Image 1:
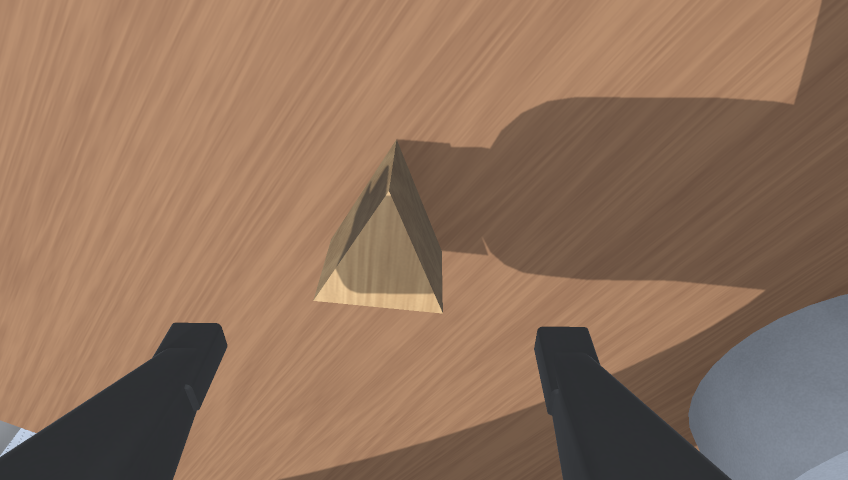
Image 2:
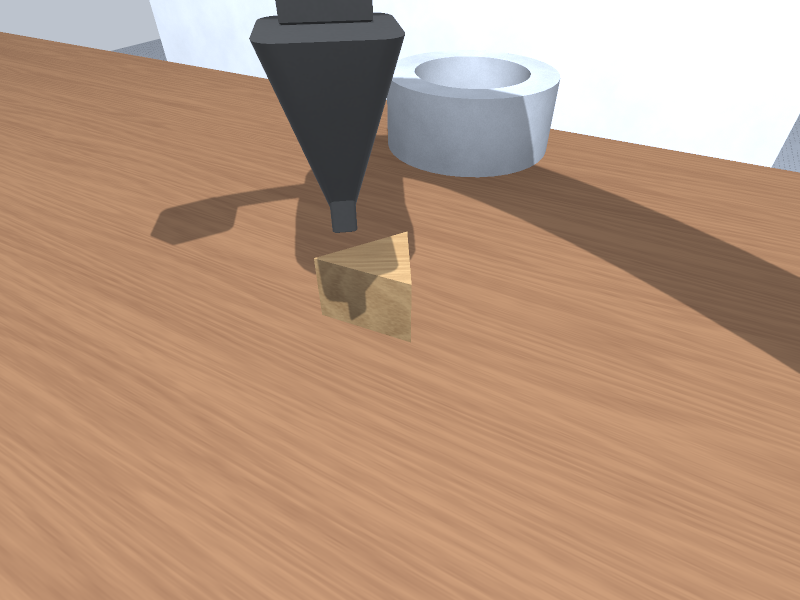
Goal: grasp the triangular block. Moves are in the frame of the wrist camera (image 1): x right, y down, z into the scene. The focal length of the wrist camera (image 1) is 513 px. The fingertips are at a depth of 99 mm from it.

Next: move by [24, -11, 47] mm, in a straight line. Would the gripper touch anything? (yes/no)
yes

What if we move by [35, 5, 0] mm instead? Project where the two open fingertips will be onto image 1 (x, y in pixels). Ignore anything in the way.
[404, 359] and [715, 363]

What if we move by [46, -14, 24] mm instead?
[453, 256] and [705, 258]

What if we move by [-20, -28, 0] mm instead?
[123, 190] and [432, 191]

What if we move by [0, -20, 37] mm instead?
[279, 235] and [504, 237]
